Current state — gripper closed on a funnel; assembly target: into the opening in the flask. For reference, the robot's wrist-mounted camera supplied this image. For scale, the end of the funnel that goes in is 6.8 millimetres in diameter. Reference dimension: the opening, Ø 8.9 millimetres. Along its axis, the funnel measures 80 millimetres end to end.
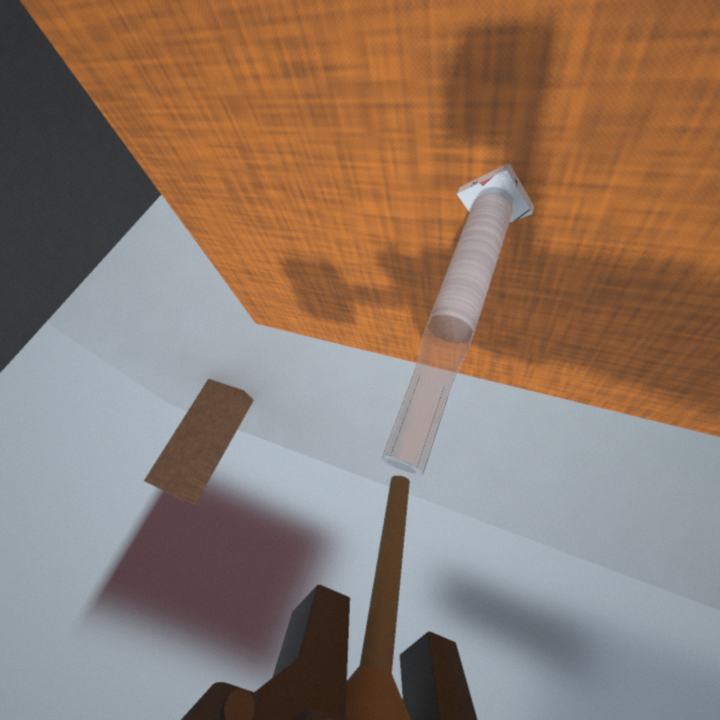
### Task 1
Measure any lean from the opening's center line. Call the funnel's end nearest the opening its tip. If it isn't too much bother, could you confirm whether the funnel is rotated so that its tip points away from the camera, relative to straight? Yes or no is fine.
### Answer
Yes
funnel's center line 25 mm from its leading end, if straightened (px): (368, 572)
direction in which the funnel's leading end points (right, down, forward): [0.19, -0.69, 0.70]
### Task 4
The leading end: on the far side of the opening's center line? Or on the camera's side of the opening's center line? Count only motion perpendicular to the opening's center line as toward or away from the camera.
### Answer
camera's side
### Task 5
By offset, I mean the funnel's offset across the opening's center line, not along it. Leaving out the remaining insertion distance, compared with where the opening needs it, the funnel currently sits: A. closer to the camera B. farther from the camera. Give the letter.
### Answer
A
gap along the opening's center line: 4.8 mm
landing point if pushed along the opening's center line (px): (405, 464)
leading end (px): (400, 480)
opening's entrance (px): (401, 466)
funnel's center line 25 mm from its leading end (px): (388, 574)
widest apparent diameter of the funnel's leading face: 19 px
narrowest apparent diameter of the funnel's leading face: 10 px
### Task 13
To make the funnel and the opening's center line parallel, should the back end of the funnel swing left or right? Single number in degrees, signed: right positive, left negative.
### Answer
-10.3
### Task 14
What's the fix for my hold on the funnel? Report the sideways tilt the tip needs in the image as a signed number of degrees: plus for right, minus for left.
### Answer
10.3°
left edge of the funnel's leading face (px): (390, 478)
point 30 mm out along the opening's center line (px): (365, 571)
